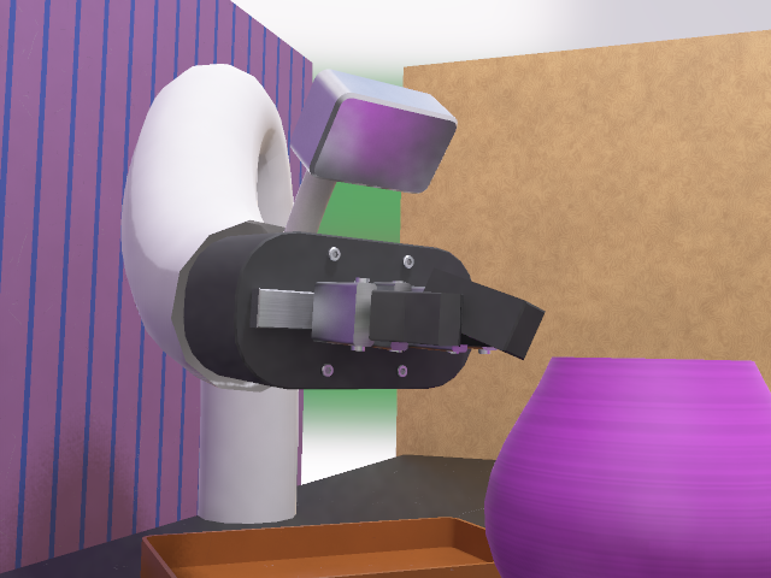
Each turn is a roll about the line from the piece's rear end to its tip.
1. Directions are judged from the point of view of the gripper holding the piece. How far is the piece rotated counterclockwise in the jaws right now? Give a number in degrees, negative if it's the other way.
17
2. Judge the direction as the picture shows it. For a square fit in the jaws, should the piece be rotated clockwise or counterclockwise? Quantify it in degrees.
17 deg counterclockwise
